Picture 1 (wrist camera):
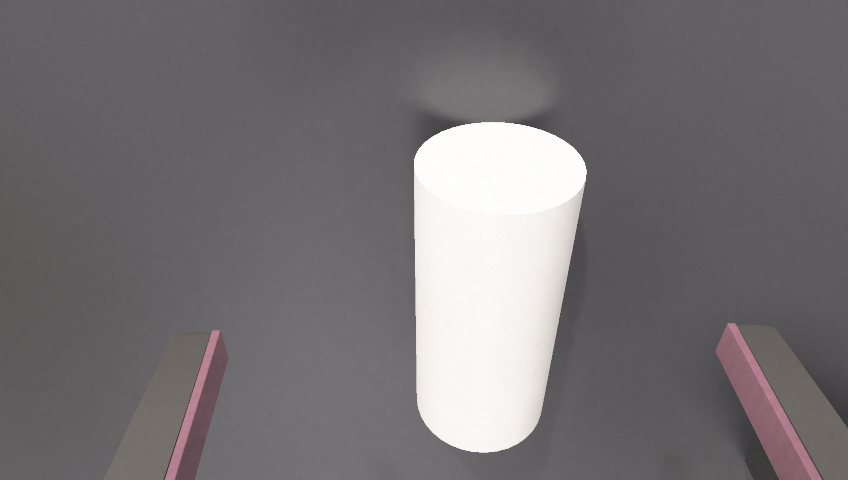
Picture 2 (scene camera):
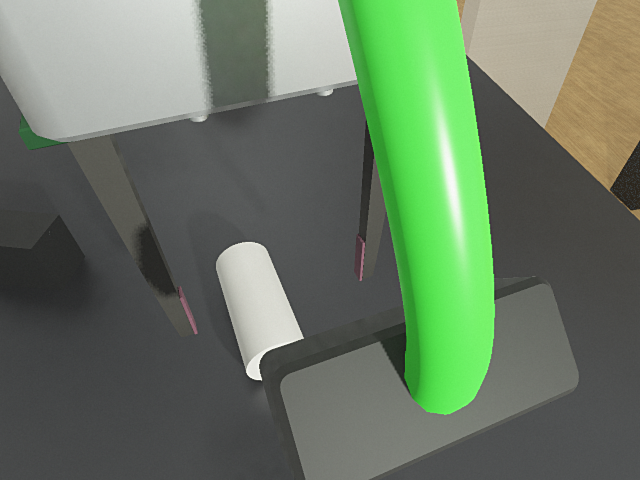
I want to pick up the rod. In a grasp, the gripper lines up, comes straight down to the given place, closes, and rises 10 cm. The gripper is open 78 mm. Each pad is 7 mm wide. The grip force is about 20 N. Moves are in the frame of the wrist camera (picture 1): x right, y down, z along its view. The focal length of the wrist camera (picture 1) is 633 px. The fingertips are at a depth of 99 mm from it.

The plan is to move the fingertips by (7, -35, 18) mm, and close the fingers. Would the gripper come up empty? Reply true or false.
true

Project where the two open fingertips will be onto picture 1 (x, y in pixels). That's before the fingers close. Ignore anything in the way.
(292, 139) and (709, 136)

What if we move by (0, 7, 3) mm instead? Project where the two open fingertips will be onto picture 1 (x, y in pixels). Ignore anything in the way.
(230, 381) and (712, 374)

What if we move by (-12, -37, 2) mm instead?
(154, 111) and (642, 108)

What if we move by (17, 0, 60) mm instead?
(367, 304) and (676, 300)

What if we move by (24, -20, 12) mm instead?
(386, 219) and (825, 215)
